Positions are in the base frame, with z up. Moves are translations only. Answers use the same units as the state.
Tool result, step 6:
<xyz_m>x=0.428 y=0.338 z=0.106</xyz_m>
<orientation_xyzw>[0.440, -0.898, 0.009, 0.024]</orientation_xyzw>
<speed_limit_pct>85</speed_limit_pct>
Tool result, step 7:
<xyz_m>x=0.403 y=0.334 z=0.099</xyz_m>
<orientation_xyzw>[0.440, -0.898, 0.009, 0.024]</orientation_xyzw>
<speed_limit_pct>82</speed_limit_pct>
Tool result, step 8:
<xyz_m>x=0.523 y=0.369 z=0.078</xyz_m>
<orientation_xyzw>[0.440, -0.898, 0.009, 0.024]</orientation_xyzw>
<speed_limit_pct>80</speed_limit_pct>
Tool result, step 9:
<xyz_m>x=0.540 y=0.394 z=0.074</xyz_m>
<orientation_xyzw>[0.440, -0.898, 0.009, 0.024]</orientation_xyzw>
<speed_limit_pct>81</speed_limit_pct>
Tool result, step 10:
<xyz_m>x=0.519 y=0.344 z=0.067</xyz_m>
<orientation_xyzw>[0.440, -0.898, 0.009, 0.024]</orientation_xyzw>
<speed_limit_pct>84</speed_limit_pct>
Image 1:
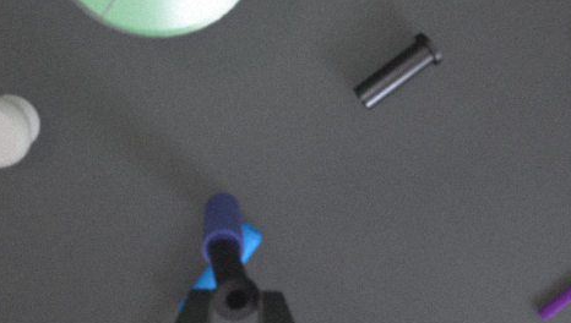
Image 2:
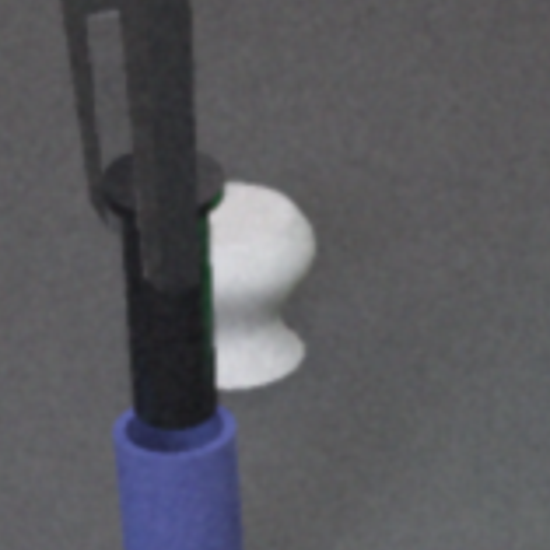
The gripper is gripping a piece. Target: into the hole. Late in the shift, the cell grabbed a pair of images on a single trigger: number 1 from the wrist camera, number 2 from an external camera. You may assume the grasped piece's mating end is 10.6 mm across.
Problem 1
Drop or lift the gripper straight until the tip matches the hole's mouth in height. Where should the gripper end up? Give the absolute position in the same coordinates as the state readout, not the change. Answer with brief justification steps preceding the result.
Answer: Now at x=0.519 y=0.344 z=0.067
Move by x=0.000 y=0.000 z=-0.003
x: 0.519 + 0.000 = 0.519
y: 0.344 + 0.000 = 0.344
z: 0.067 - 0.003 = 0.064
Final answer: x=0.519 y=0.344 z=0.064
